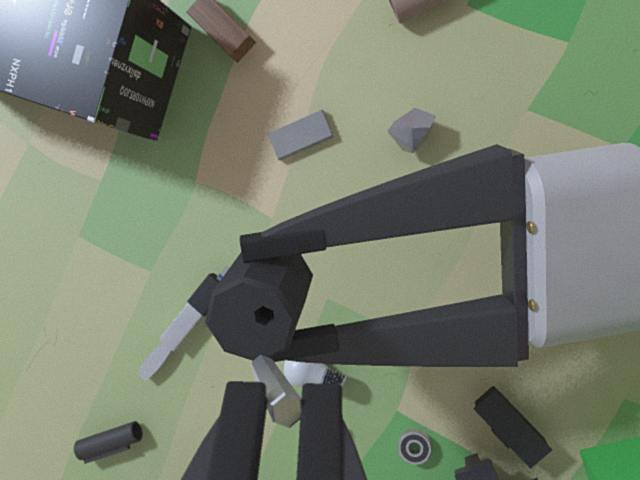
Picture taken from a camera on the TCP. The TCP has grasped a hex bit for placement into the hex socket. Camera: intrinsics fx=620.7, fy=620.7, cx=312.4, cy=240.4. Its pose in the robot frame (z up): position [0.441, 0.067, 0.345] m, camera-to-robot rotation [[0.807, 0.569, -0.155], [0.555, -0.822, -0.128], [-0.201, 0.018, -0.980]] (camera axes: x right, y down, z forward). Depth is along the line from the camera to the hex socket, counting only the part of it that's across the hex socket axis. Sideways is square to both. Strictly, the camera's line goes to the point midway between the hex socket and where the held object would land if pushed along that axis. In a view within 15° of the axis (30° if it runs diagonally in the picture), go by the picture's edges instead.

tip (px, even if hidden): (262, 366)
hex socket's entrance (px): (264, 316)
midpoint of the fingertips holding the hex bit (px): (284, 396)
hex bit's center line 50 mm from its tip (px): (277, 393)
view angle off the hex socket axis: 29 degrees
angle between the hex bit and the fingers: 36 degrees
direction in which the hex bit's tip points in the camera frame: [-0.16, 0.06, 0.99]
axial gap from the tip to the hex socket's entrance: 26.8 mm
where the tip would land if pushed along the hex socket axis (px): (277, 329)
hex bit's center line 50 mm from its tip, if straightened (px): (220, 465)
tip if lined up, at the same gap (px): (247, 351)
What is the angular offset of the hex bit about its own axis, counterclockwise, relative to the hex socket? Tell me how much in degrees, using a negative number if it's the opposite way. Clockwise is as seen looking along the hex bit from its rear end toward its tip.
1
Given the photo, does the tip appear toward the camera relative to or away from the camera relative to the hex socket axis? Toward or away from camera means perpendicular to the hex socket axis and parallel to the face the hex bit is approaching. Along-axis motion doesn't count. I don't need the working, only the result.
away
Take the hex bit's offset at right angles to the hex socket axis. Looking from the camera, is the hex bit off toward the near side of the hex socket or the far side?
Far side
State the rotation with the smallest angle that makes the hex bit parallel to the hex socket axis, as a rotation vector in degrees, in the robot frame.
[28, -2, -7]
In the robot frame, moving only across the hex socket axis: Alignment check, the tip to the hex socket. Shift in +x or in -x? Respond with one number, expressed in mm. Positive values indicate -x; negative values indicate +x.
6.9
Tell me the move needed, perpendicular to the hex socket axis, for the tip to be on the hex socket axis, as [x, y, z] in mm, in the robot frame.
[-6.9, 1.8, 2.0]
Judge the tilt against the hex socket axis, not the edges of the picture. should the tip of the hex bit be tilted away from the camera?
no
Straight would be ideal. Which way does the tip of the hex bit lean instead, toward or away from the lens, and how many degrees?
Away from the lens, 28°
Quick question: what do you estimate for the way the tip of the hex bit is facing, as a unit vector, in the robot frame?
[-0.25, -0.26, -0.93]
